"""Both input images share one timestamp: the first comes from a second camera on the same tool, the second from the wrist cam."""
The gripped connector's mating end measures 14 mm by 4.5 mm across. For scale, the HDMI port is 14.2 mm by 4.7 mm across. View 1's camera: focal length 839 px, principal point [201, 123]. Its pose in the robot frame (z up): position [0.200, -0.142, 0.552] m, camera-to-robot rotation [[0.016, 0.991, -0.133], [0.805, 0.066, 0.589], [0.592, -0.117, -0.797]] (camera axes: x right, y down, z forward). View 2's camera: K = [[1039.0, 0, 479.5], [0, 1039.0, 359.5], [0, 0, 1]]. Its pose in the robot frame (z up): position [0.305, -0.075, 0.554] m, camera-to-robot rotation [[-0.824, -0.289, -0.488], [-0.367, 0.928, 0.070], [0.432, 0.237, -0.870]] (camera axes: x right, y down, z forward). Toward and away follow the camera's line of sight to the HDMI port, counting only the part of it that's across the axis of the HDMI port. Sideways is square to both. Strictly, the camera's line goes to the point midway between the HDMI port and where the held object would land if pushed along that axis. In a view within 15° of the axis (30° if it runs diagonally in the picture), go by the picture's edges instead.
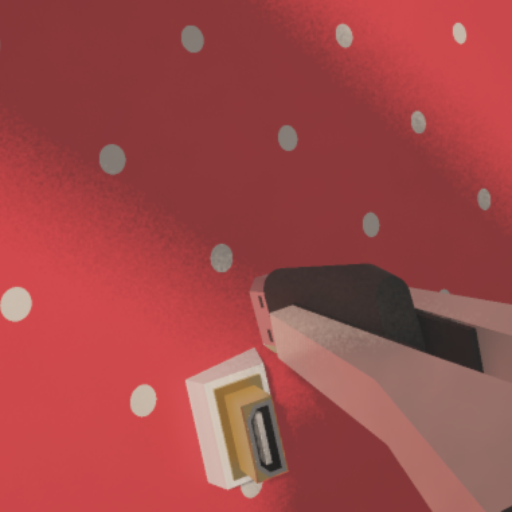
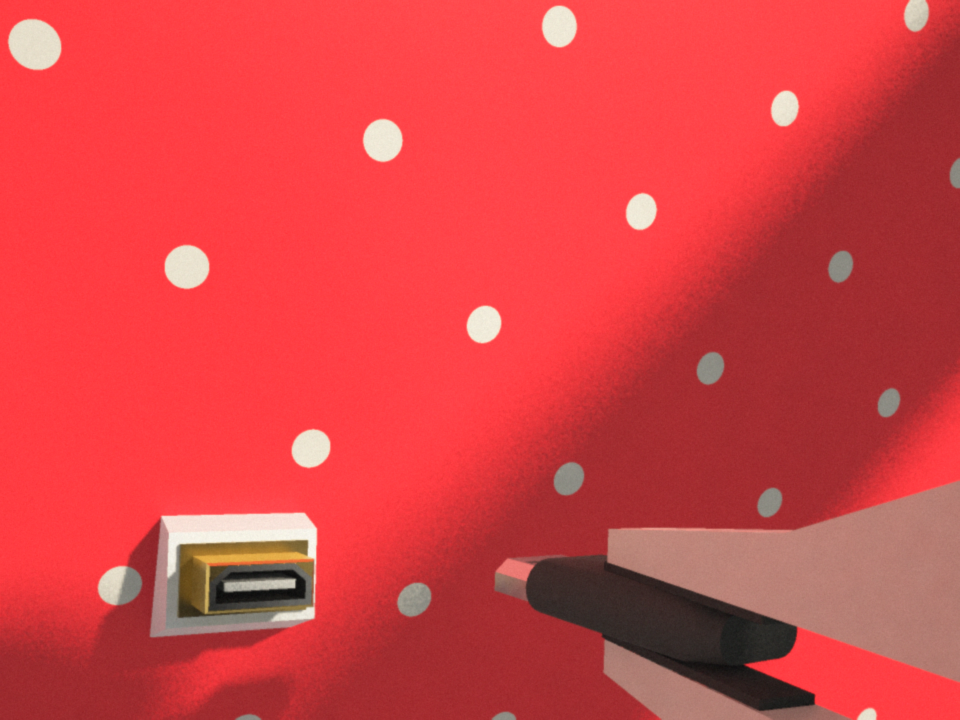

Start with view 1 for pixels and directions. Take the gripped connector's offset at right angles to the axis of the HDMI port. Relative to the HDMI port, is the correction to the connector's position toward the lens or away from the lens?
Away from the lens
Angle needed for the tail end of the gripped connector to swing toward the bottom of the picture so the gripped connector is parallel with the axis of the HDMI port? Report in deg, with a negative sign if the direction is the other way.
7
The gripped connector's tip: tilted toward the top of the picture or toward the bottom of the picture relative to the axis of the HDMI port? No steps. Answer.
Down
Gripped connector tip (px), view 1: [266, 314]
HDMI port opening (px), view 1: [265, 439]
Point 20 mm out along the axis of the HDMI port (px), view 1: [307, 470]
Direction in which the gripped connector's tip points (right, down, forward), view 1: [-0.36, 0.18, 0.91]
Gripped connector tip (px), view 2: [533, 571]
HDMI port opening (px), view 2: [261, 586]
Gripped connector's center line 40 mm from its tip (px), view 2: [739, 630]
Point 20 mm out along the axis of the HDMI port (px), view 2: [300, 605]
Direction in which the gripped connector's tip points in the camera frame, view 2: [-0.55, 0.00, 0.83]
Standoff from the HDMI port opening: 26.5 mm
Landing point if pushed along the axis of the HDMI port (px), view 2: [455, 552]
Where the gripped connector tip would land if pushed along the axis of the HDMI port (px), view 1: [215, 295]
